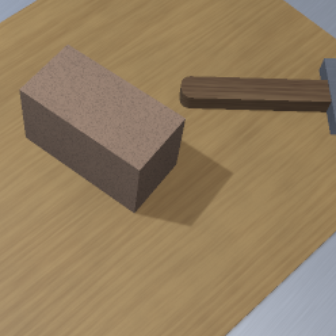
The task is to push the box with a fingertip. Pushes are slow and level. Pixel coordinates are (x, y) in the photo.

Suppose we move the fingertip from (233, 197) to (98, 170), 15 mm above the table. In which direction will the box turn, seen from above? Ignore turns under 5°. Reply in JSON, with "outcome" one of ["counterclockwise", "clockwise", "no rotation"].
{"outcome": "clockwise"}
